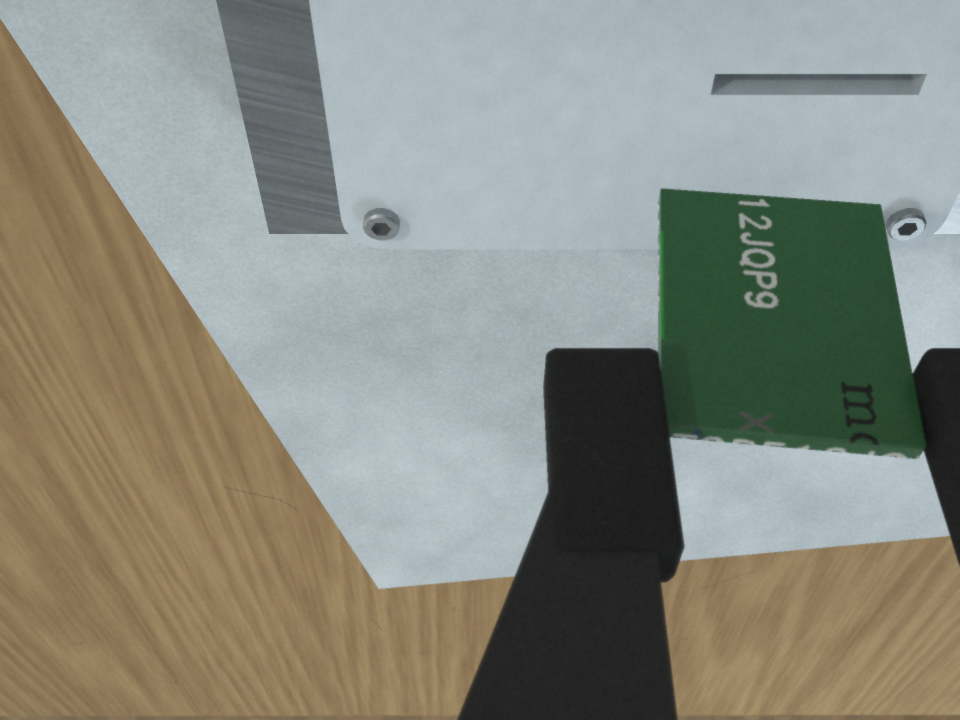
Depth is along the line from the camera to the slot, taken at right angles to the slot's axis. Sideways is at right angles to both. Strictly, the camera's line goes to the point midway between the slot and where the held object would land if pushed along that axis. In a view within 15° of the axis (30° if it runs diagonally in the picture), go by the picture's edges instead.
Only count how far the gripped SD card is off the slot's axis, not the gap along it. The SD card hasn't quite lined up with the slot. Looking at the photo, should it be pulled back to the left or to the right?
It should be pulled back to the right.
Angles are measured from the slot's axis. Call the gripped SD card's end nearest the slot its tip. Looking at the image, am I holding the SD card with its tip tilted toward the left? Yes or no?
No
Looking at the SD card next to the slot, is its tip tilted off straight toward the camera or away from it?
Its tip is tilted off away from the camera.
